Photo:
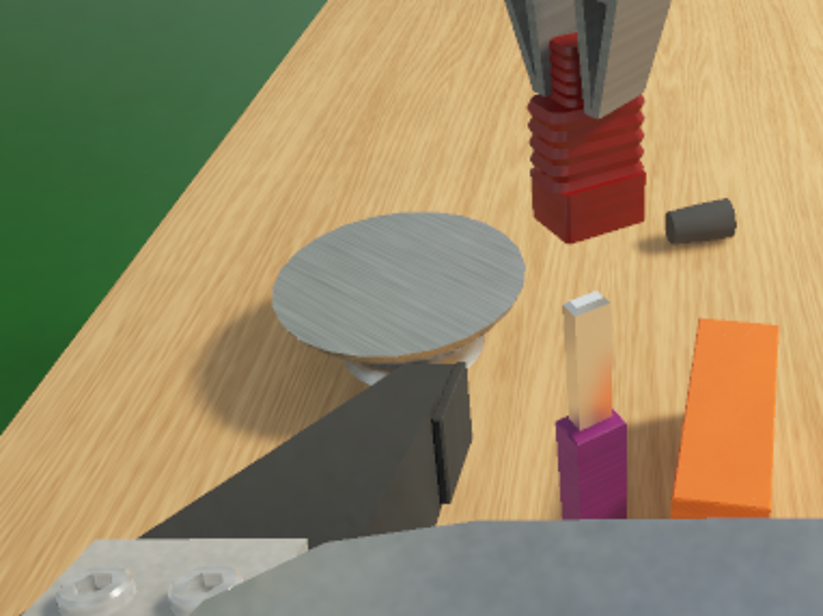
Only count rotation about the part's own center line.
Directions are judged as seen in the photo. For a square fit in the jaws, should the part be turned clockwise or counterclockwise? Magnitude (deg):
16.9° counterclockwise
